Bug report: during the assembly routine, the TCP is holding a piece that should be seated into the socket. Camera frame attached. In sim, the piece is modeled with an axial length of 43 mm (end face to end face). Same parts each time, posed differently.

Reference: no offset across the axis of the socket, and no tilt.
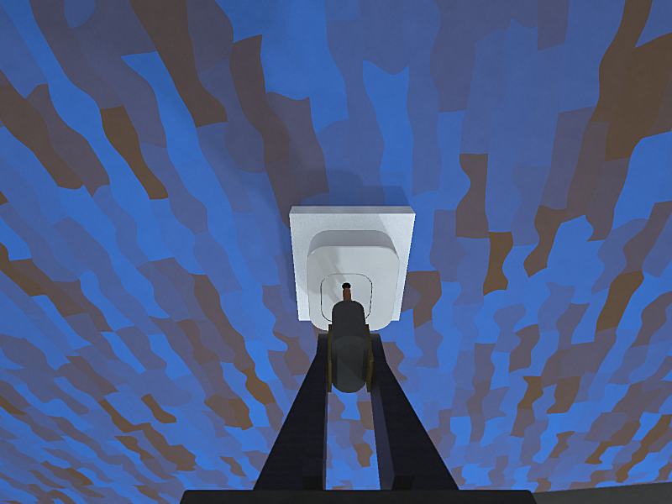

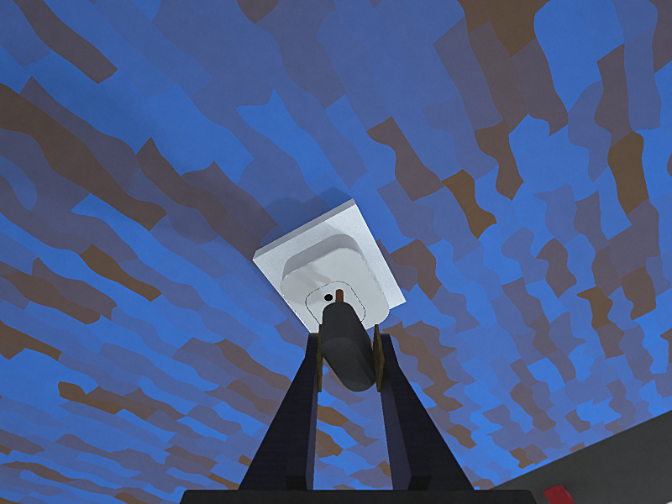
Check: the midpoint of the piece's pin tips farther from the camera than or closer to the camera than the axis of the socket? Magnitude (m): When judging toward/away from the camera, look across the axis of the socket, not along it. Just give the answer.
Closer, 0.0070 m

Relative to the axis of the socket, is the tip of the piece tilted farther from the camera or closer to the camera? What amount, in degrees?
Closer, 2°

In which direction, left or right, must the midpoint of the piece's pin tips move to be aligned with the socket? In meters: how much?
Left, 0.0063 m

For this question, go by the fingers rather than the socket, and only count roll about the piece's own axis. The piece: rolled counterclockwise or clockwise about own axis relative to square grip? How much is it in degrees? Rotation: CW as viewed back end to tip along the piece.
Counterclockwise, 25°

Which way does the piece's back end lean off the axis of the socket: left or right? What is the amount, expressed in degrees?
Left, 5°
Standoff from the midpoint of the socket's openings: 0.0058 m

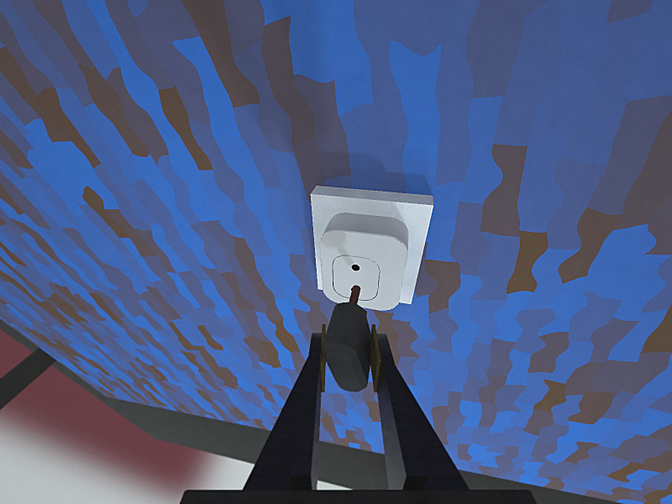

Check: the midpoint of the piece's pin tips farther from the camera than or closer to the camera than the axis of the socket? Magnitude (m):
Closer, 0.0037 m

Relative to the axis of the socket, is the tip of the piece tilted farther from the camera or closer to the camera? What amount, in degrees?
0°

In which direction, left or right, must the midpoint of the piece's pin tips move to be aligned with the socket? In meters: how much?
Left, 0.0057 m

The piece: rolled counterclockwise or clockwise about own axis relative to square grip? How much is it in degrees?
Counterclockwise, 15°

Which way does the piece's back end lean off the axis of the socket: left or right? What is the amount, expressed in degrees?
0°
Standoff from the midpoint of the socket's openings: 0.0189 m
